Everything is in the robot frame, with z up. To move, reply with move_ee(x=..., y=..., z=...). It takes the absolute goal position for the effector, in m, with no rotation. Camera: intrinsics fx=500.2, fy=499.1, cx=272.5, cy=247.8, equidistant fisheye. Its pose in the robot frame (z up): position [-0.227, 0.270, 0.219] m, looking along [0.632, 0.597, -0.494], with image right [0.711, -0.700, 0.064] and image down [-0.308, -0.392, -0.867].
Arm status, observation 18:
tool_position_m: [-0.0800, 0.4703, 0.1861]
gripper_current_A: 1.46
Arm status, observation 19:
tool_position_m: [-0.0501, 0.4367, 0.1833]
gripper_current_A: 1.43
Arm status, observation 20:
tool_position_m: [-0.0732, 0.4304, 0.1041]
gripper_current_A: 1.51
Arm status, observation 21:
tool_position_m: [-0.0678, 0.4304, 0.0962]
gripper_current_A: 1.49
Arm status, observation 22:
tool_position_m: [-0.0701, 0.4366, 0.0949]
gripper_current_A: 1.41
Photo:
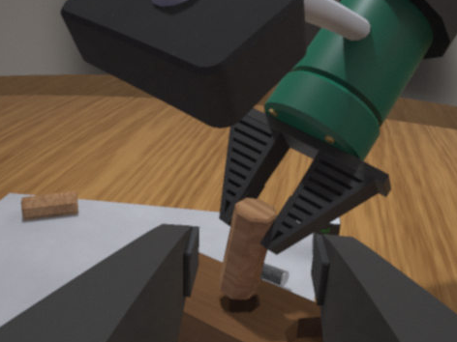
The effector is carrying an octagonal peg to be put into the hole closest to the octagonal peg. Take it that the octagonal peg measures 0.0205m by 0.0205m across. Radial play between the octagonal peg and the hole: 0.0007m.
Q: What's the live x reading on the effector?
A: -0.0701 m
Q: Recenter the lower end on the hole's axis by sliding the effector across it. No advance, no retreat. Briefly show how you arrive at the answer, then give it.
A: Now at [-0.0701, 0.4366, 0.0949]
Move by [0.0024, 0.0000, 0.0000]
x: -0.0701 + 0.0024 = -0.0677
y: 0.4366 + 0.0000 = 0.4366
z: 0.0949 + 0.0000 = 0.0949
Answer: move_ee(x=-0.0677, y=0.4366, z=0.0949)
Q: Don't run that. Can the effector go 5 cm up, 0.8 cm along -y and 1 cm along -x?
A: move_ee(x=-0.0801, y=0.4286, z=0.1449)
